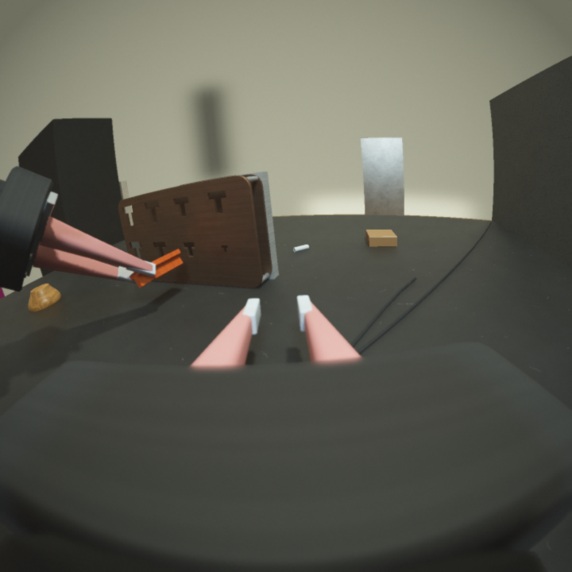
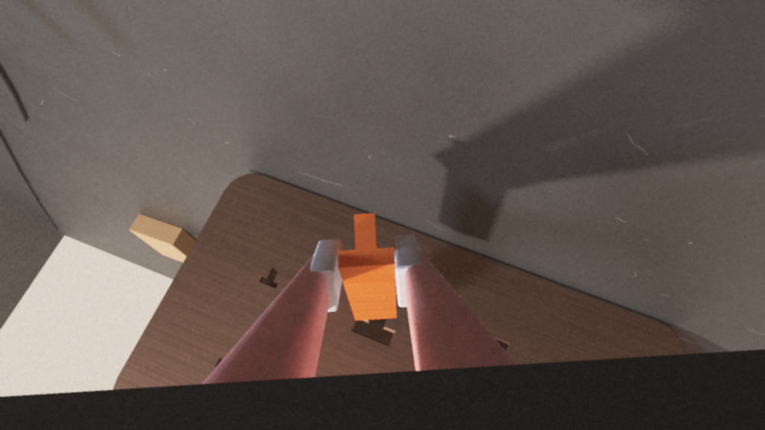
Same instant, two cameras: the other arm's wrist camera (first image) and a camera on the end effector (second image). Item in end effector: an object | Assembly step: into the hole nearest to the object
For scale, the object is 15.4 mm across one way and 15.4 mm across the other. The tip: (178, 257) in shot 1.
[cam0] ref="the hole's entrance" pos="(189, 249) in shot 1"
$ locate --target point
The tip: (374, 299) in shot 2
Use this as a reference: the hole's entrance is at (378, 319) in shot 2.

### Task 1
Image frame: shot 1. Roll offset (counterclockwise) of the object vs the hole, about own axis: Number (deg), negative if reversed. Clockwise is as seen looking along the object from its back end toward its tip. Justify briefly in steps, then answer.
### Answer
Across its tip, its midline runs from (174, 251) to (181, 263)
Matched to the hole, that would run from (176, 251) to (179, 264)
So it's rolled about 25° counterclockwise
Answer: 25
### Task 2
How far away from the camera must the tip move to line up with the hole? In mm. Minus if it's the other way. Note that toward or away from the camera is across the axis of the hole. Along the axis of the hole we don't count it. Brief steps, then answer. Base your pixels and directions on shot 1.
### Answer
Shot 1: tip at (178, 257), hole at (189, 249)
Shot 2: tip at (374, 299), hole at (378, 319)
Let g be the gap along the axis, d the offset away from shot 1's camera, and s the offset downward in shot 1
s ≈ 2.6 mm
In shot 1 it looks 15.2 mm out along the axis: 0.69 g + 0.72 d = 15.2
In shot 2 it looks -1.2 mm across the axis (right is positive): 1.0 d + 0.09 s = -1.2
Solving: g = 23.5 mm, d = -1.4 mm
Answer: 1.4
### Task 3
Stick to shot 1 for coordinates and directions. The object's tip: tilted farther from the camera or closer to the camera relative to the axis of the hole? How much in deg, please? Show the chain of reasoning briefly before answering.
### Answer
Tip at (178, 257)
50 mm back along its center line: (146, 274)
If it were straight, that would be at (145, 275)
The difference has a component of 0.9 px closer to the camera
At about 0.6 px/mm, that's 0.9 / 0.6 = 1.5 mm
Its back end leans asin(1.5 / 50) = 2° that way, so its tip points farther from the camera
Answer: 2° farther
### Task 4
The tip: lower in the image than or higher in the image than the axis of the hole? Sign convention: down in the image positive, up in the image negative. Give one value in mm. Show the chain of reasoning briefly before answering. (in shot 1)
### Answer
Tip at (178, 257), hole at (189, 249)
Gap along the axis ≈ 23.4 mm
Pushed straight in, it lands at (191, 251)
Its miss has a component of 2.2 px down in the image
Scale that way ≈ 0.86 px/mm
Offset = 2.2 / 0.86 = 2.6 mm
Answer: 2.6
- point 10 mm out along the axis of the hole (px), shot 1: (184, 252)
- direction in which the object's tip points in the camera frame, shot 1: [0.32, -0.40, 0.86]
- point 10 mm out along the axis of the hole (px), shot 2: (378, 314)
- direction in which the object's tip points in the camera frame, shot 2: [0.03, 0.40, 0.91]
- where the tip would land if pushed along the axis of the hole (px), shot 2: (375, 313)
